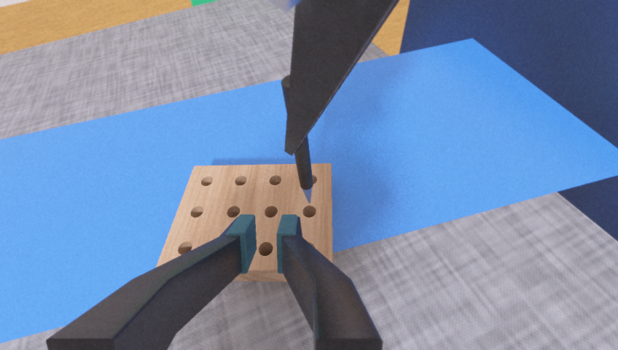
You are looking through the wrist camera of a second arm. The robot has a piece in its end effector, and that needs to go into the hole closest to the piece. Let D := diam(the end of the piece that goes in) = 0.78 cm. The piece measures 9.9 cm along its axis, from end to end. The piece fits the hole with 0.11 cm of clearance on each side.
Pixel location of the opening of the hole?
(309,211)
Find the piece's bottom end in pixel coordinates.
(309,202)
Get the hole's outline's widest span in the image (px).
13 px
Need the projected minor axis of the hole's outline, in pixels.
12 px
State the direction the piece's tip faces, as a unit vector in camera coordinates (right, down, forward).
[0.08, 0.59, 0.80]
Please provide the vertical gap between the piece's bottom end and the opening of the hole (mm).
8.0 mm
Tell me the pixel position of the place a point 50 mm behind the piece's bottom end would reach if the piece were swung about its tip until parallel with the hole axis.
(302,156)
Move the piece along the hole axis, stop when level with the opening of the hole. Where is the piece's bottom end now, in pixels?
(310,207)
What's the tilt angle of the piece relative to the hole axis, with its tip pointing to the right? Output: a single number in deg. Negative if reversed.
0
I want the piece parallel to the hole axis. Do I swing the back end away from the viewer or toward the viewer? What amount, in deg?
0 deg
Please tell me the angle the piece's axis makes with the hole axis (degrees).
0 deg
